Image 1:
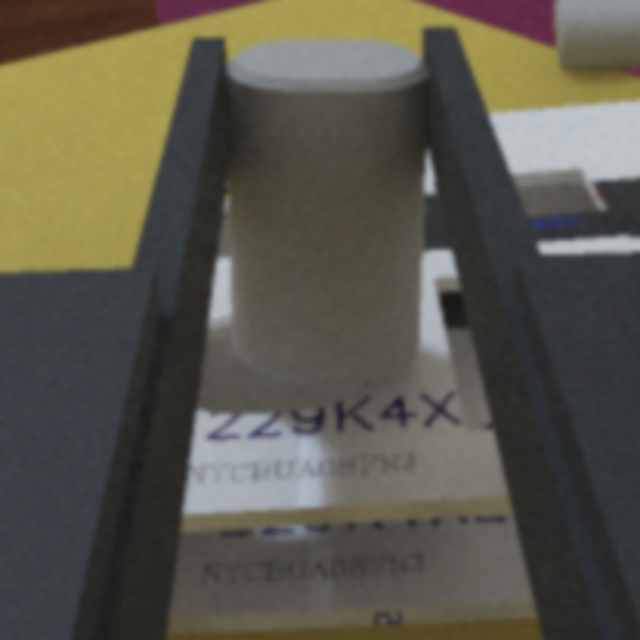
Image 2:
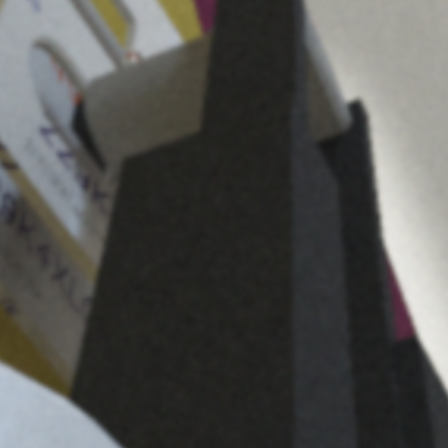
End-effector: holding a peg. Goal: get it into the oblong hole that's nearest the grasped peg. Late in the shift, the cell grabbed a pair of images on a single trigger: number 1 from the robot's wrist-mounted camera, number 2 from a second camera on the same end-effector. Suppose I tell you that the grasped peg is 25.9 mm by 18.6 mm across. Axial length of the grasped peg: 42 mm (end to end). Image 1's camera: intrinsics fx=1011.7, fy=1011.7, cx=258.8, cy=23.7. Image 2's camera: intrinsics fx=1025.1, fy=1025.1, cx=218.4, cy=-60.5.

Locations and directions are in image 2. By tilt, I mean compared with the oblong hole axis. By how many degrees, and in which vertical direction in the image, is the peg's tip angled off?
4° up
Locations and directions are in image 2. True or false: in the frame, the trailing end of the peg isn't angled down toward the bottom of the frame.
False
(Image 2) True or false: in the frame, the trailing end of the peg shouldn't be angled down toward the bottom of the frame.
True
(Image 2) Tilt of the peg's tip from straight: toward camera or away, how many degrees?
Toward, 4°
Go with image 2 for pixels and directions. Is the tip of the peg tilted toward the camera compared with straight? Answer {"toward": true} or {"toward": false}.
{"toward": true}
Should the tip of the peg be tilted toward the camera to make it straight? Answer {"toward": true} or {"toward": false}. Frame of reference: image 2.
{"toward": false}
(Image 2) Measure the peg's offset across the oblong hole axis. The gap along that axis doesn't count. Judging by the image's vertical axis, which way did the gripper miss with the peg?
Down
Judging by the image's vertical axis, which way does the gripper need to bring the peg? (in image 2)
Up
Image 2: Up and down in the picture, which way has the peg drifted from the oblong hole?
Down
